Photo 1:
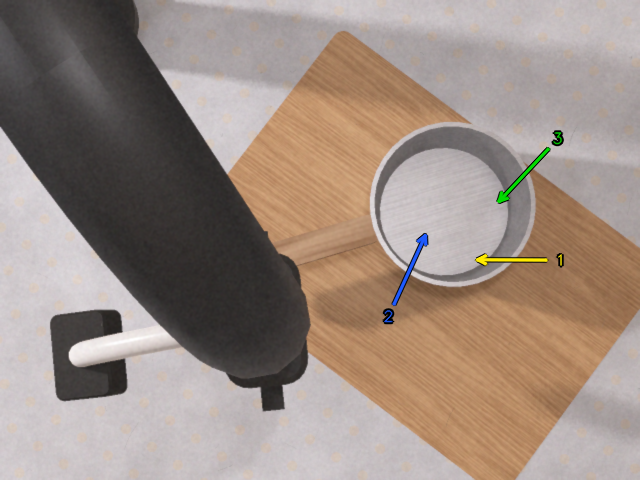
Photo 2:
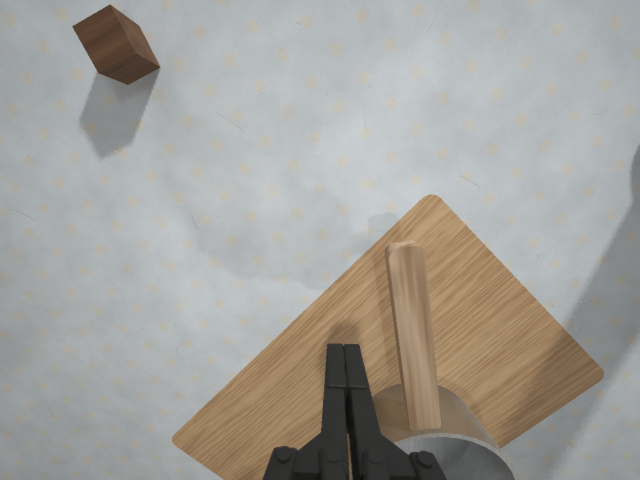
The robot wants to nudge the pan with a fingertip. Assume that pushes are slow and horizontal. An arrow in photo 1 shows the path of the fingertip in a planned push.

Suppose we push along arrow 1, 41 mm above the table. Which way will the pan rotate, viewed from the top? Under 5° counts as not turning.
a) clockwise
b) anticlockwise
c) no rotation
a
